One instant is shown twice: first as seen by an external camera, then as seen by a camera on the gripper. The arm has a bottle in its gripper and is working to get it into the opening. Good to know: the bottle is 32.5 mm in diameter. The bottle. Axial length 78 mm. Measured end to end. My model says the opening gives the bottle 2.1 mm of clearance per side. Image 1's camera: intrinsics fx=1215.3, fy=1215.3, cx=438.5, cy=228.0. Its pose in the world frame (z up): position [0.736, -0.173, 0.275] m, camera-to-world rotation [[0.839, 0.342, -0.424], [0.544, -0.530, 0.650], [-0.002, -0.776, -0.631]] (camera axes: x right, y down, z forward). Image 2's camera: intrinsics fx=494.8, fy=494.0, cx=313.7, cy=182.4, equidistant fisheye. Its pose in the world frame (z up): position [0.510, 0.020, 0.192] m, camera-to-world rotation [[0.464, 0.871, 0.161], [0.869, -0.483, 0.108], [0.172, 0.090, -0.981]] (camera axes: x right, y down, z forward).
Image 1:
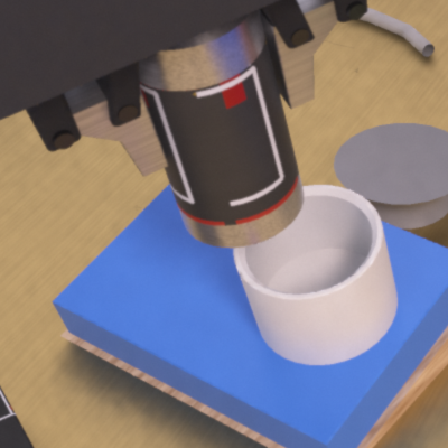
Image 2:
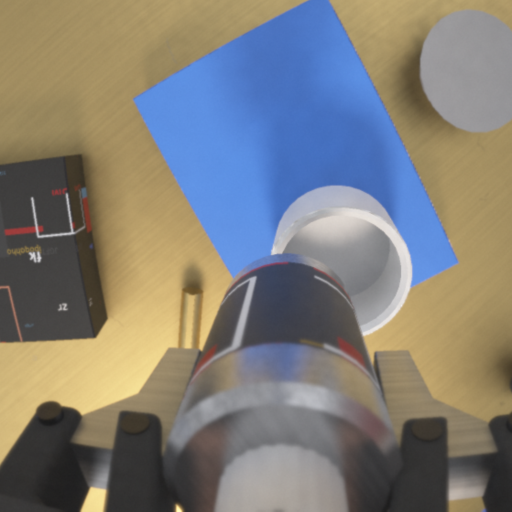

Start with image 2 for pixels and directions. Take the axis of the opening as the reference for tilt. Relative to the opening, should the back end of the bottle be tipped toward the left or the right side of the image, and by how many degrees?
Toward the left side, 2.3 degrees
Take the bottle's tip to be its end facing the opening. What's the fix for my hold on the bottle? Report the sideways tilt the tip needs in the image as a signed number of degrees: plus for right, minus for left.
2.3°
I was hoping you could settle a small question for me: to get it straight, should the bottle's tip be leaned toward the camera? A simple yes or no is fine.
Yes
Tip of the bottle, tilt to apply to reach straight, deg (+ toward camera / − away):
3.9°
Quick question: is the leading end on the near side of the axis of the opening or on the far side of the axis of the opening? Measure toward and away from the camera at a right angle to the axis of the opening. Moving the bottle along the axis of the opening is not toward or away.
far side
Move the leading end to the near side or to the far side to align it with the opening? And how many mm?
near side, 0.9 mm
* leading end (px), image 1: [245, 209]
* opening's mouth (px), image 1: [307, 238]
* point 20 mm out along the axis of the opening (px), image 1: [293, 190]
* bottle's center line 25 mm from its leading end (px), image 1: [223, 137]
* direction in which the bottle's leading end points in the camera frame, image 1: [0.11, 0.72, 0.69]
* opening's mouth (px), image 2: [340, 277]
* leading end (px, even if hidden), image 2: [287, 313]
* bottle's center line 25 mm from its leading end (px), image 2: [285, 357]
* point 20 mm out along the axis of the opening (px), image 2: [344, 305]
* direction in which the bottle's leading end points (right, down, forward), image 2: [-0.04, -0.12, 0.99]
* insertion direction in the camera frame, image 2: [0.00, -0.18, 0.98]
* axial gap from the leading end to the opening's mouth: 22.5 mm
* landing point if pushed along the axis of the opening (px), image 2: [291, 280]
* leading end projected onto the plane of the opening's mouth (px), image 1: [263, 263]
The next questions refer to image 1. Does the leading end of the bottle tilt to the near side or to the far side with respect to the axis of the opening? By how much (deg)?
near side, 4.3°
